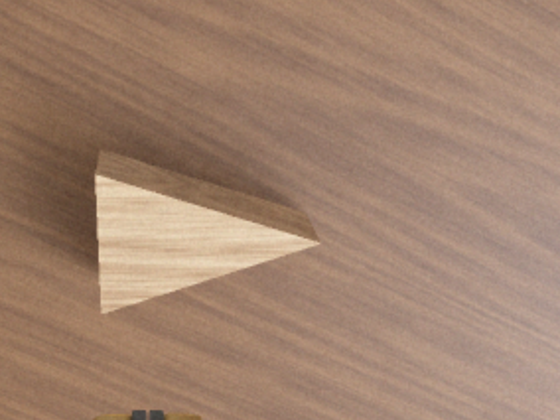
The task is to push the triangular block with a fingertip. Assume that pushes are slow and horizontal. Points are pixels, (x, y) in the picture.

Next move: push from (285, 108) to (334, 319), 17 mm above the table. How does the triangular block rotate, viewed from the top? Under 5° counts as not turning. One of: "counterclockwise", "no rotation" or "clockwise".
clockwise
